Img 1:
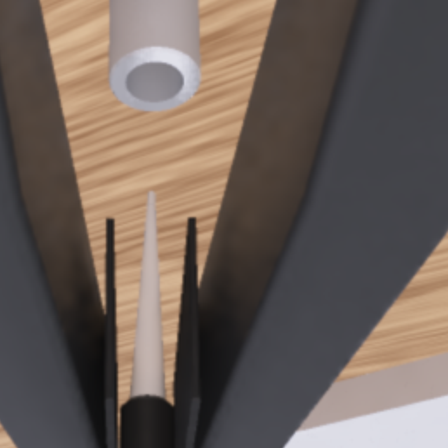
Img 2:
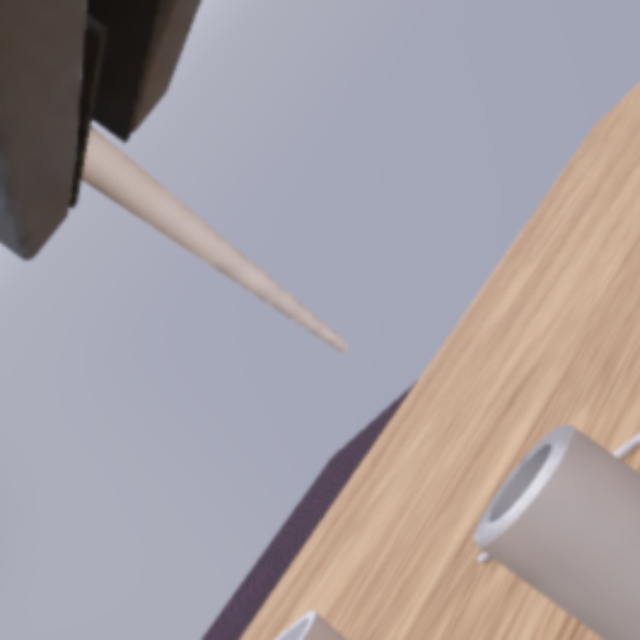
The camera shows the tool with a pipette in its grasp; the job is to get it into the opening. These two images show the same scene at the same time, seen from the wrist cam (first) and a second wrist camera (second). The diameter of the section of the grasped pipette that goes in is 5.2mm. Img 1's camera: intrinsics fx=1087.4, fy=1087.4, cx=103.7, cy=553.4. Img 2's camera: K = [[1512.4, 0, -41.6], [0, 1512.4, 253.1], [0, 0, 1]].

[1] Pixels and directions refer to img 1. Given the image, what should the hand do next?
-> It's lined up and straight, so slide it straight in.
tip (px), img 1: (151, 193)
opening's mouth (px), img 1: (154, 82)
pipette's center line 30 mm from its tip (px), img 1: (148, 377)
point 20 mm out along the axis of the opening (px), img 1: (156, 194)
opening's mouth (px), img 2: (520, 483)
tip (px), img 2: (345, 348)
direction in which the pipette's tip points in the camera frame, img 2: [0.77, 0.61, -0.20]
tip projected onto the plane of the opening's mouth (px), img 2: (524, 477)
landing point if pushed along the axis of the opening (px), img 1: (150, 82)
